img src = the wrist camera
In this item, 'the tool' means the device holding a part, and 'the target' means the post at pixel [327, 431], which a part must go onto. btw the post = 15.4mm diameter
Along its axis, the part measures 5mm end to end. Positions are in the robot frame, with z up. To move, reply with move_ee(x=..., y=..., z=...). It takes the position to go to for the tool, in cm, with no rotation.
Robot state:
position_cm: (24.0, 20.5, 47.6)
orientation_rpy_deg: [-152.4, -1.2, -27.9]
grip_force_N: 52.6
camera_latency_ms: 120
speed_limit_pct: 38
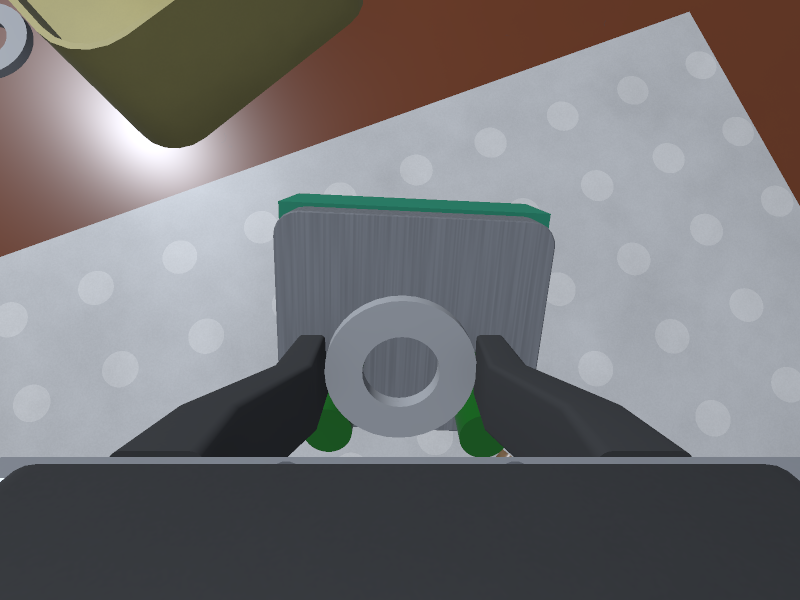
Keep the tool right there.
move_ee(x=24.0, y=20.5, z=47.6)
